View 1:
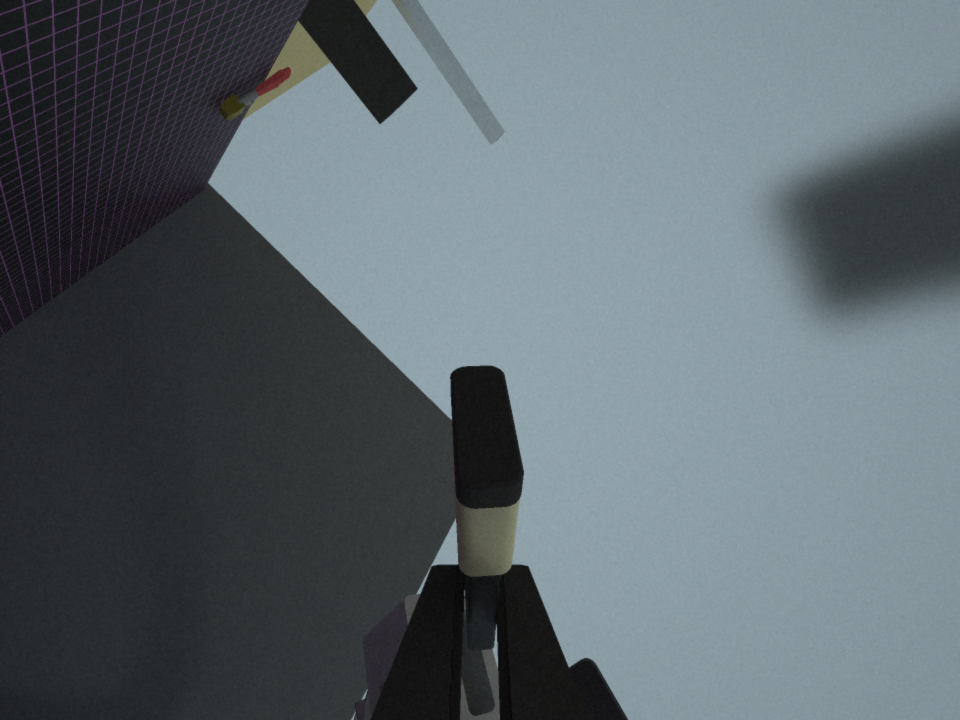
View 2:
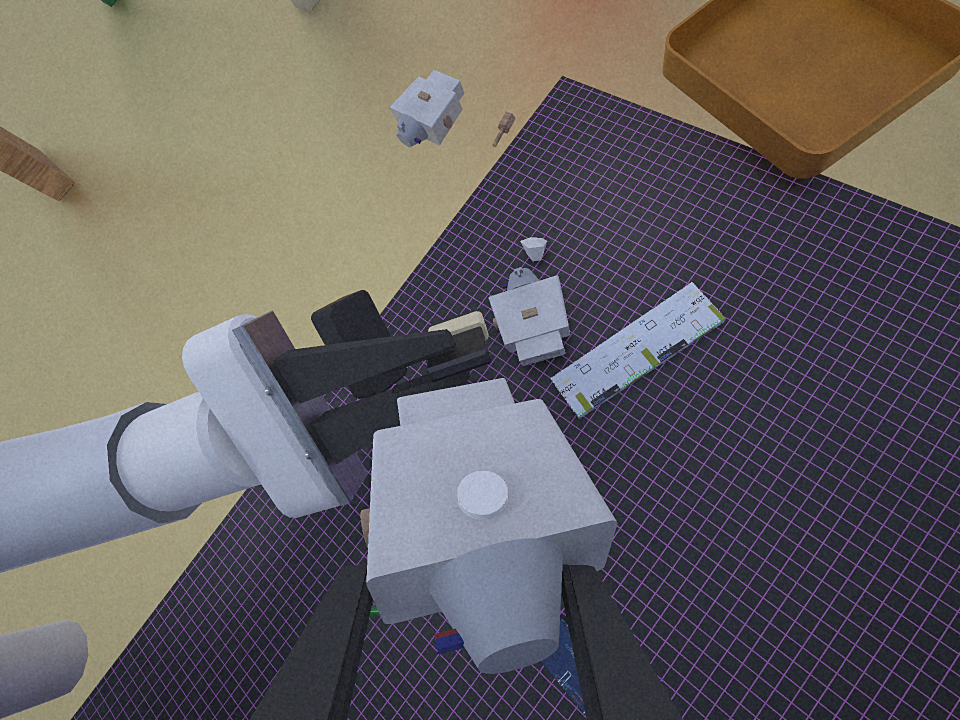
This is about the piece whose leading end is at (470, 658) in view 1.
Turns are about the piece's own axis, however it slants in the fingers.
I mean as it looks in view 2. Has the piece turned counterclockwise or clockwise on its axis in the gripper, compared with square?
Counterclockwise
